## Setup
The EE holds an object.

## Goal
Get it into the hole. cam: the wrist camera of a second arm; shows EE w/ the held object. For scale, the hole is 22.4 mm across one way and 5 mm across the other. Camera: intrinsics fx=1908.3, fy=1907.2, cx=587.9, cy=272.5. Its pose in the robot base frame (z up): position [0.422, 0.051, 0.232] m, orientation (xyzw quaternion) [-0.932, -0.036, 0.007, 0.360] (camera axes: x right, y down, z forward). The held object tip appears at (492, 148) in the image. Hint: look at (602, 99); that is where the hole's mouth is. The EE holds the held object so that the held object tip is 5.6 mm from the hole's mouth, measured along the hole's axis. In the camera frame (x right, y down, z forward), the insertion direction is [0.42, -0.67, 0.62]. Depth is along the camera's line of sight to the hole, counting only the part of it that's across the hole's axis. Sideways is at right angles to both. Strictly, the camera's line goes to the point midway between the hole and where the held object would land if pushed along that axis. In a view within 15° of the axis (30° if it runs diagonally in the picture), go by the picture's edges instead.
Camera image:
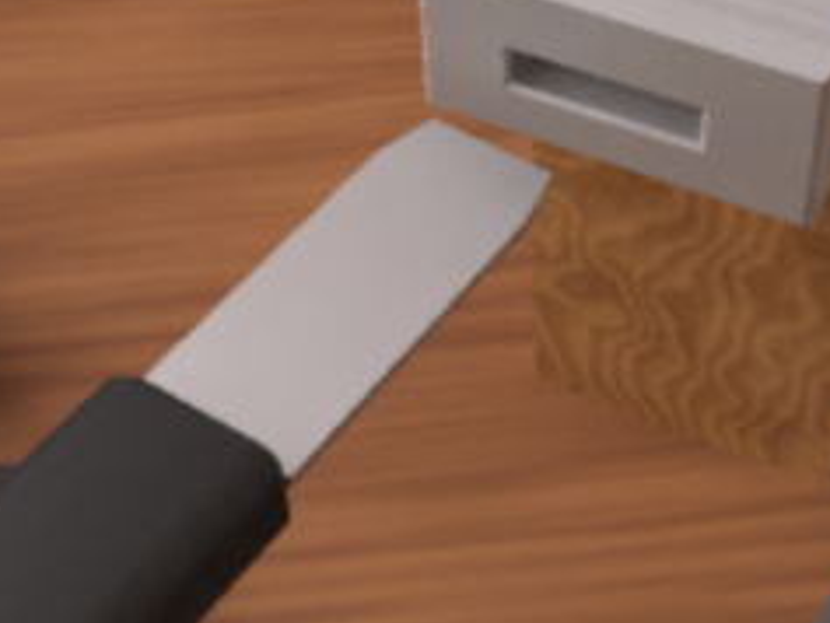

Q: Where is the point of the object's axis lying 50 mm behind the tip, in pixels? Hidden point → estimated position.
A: (192, 456)
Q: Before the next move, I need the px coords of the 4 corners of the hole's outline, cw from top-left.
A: (508, 51), (701, 112), (698, 147), (509, 86)
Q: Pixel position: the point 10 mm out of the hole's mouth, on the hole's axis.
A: (563, 158)
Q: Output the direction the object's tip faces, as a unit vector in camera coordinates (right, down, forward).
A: [0.53, -0.62, 0.58]
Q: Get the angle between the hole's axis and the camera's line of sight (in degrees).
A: 47 deg
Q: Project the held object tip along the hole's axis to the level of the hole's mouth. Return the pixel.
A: (514, 117)
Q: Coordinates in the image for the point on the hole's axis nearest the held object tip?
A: (581, 132)
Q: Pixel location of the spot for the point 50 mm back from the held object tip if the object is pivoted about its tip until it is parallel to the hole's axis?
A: (252, 487)
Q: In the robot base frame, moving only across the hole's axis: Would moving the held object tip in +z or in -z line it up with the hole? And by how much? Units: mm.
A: +z, 7 mm
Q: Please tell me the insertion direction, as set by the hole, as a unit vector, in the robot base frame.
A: [0.35, 0.94, 0.00]
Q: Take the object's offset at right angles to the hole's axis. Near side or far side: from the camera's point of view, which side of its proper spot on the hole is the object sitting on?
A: Far side
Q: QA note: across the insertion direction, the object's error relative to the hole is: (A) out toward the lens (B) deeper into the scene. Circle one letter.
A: B
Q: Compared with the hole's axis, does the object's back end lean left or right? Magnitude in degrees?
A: Left, 7 deg
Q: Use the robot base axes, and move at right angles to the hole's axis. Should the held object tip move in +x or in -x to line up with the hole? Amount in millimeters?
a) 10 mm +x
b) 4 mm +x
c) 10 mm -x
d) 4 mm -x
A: a
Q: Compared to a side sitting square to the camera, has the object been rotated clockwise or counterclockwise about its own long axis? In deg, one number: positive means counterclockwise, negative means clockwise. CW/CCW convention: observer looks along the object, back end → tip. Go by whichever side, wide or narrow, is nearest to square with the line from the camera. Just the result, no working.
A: 31
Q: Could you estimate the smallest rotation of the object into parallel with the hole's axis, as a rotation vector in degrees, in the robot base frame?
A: [0, 0, 8]
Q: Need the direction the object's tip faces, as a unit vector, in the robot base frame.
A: [0.47, 0.88, -0.01]
